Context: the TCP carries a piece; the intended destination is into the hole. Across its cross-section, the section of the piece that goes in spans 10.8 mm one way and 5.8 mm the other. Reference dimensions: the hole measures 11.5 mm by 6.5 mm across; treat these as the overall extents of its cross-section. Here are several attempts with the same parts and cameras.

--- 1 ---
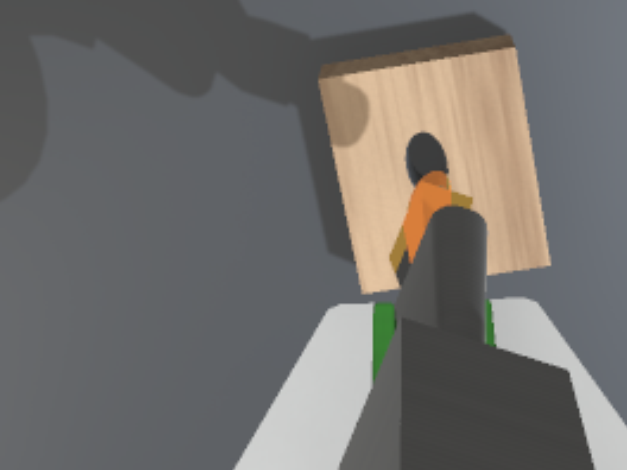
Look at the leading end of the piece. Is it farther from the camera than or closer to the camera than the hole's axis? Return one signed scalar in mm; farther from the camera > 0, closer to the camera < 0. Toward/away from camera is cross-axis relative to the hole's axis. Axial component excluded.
-2
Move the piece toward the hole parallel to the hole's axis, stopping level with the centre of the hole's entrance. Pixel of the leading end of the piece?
[426, 156]

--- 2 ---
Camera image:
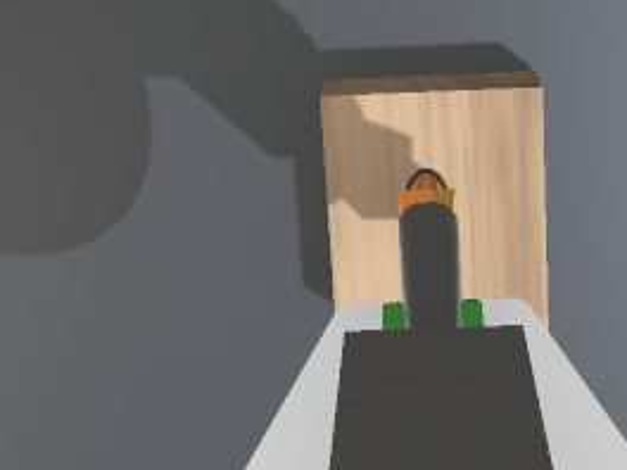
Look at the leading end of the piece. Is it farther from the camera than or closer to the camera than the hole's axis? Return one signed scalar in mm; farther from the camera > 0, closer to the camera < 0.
0
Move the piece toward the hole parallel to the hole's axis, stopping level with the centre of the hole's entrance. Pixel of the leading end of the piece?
[427, 204]

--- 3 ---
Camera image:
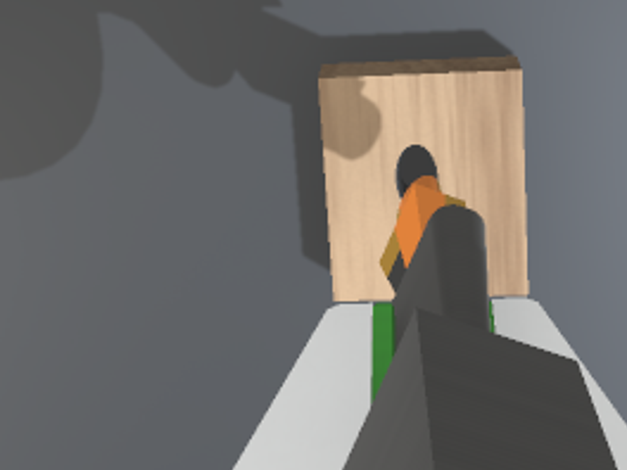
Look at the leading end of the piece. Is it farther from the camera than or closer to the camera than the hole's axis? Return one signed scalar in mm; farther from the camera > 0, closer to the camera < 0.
-2
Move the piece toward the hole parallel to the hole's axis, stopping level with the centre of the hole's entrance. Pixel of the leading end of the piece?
[417, 169]

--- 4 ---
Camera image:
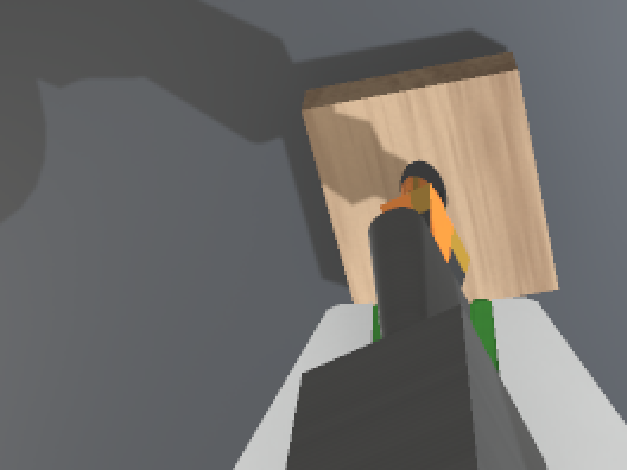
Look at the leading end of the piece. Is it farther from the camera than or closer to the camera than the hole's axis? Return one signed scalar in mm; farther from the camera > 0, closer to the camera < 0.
0
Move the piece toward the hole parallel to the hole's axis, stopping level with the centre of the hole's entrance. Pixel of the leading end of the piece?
[423, 193]

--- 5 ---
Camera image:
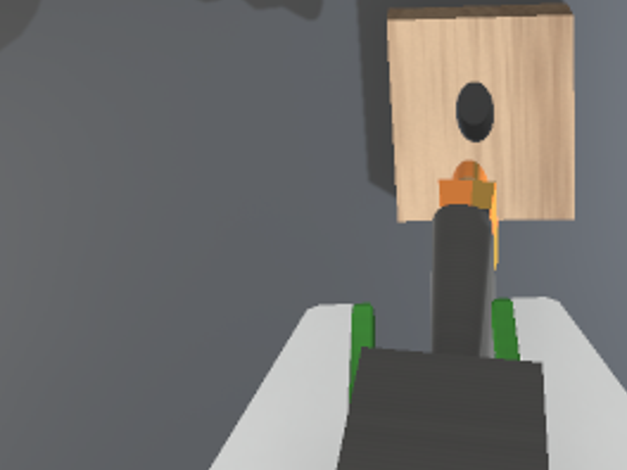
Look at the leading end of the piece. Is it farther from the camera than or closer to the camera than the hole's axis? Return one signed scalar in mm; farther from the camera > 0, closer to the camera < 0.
0
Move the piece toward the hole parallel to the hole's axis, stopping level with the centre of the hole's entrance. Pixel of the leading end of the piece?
[463, 111]

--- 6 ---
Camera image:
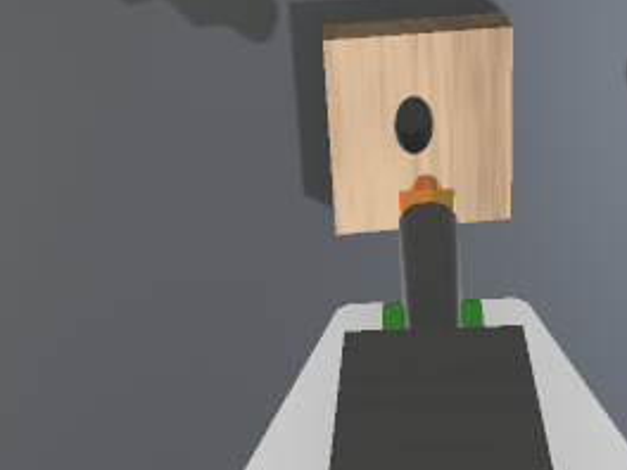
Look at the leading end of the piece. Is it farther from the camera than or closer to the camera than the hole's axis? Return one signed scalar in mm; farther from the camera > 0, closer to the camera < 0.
0
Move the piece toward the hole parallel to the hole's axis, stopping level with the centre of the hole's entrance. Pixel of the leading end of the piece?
[413, 124]

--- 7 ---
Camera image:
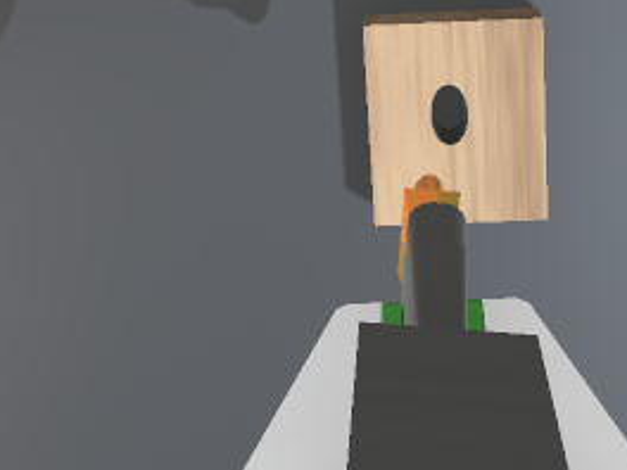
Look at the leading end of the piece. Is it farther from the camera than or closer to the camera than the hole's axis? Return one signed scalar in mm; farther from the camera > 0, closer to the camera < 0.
1
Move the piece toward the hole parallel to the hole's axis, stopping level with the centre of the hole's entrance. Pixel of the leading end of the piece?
[423, 122]

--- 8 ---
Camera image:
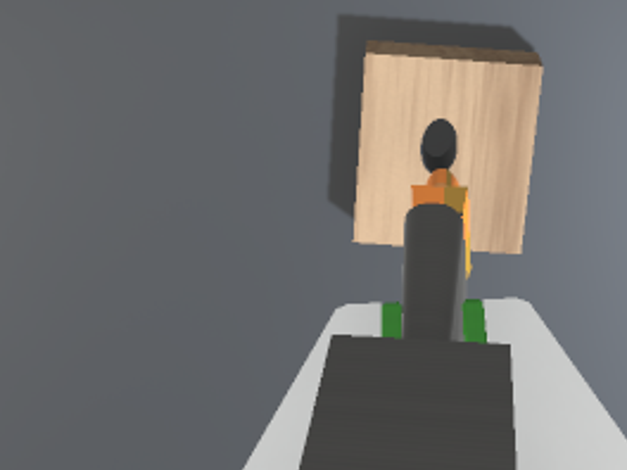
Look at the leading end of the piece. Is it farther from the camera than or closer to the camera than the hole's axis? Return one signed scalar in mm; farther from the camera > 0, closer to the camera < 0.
-8
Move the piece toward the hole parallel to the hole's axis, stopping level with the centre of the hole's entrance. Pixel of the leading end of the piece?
[436, 106]
